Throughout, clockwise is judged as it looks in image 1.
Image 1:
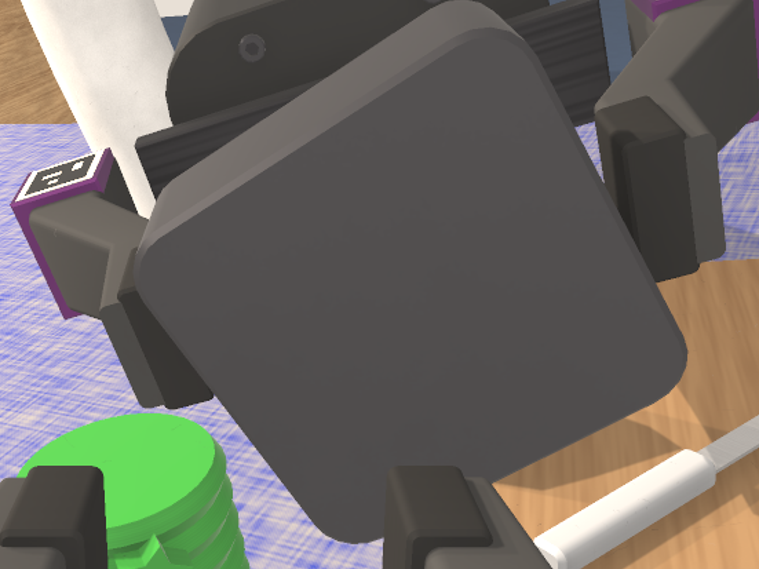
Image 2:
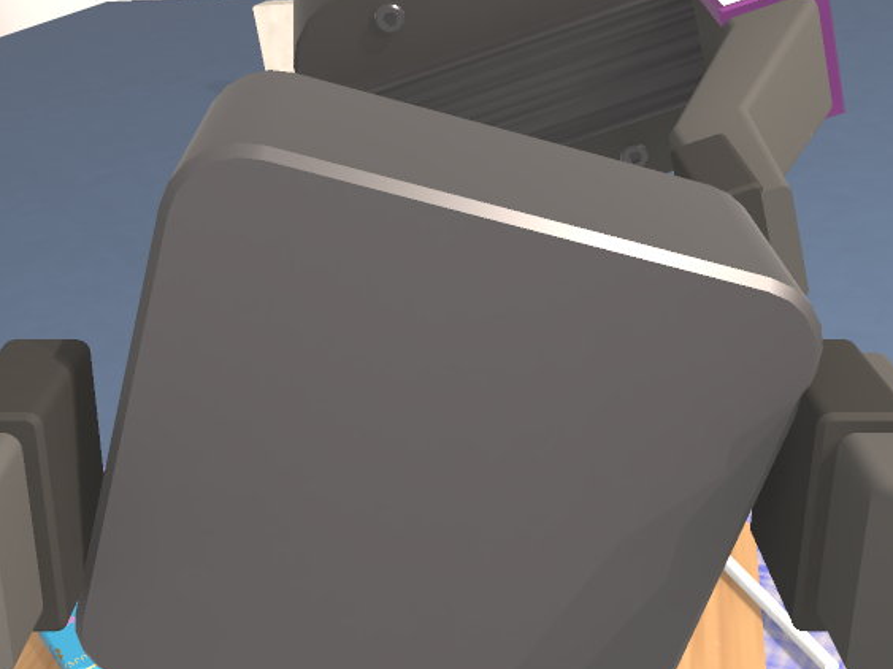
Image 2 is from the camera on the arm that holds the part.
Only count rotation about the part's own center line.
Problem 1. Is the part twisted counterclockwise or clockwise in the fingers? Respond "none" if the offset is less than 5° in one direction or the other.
Counterclockwise
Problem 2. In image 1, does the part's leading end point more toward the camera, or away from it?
Toward
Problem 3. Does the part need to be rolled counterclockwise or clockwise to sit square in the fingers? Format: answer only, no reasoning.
Clockwise
